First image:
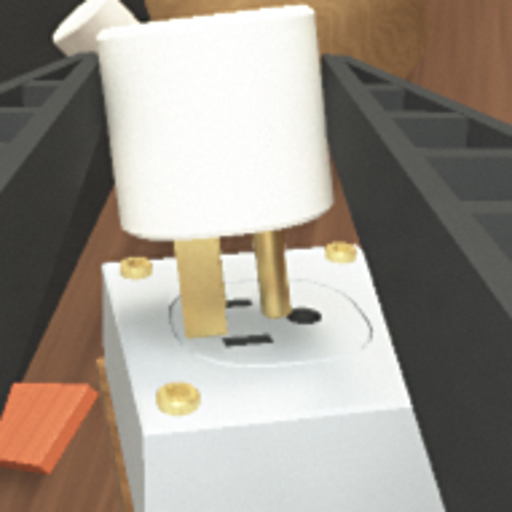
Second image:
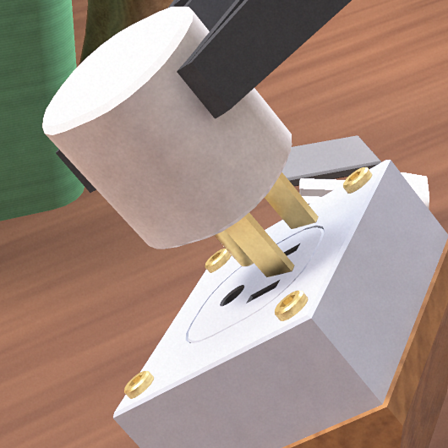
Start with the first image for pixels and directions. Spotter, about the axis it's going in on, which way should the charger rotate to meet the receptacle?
Counterclockwise
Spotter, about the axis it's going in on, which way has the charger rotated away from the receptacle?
Clockwise
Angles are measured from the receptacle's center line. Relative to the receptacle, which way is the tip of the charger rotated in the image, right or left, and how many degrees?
Right, 8.0 degrees
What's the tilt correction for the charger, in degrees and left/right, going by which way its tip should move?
8.0° left
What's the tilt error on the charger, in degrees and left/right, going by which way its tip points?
8.0° right
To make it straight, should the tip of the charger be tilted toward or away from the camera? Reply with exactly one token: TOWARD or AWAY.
AWAY
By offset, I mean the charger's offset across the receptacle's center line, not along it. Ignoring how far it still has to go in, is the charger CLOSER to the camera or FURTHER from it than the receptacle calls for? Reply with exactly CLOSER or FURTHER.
CLOSER
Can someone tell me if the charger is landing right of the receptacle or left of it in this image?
It's landing left of it.
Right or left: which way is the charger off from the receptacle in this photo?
It's off to the left.
